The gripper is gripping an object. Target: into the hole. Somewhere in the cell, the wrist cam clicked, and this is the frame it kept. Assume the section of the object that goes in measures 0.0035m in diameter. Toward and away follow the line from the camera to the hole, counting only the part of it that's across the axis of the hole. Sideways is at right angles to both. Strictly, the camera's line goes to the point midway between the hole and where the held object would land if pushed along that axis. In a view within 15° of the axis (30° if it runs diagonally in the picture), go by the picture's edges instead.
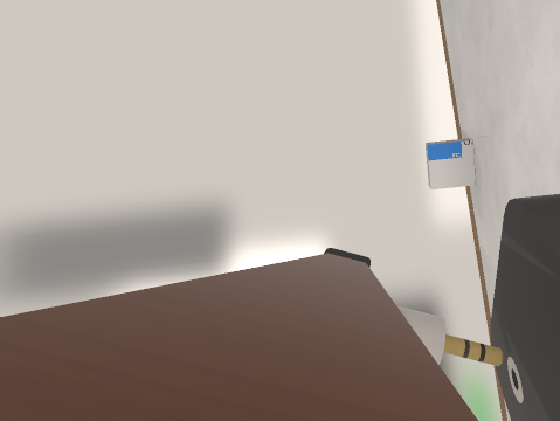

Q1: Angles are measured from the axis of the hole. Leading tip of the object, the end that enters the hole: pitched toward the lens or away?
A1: Away
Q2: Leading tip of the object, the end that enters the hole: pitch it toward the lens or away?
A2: Toward the lens
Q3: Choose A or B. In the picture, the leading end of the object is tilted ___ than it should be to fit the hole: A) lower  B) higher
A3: A
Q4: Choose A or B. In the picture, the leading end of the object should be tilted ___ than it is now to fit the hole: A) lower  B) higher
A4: B
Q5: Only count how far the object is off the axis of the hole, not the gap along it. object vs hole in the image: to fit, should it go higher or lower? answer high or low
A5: low
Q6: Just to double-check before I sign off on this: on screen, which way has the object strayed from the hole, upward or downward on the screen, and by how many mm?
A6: Upward, 4.1 mm
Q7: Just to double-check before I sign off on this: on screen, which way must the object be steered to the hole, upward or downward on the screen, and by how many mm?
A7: Downward, 4.1 mm
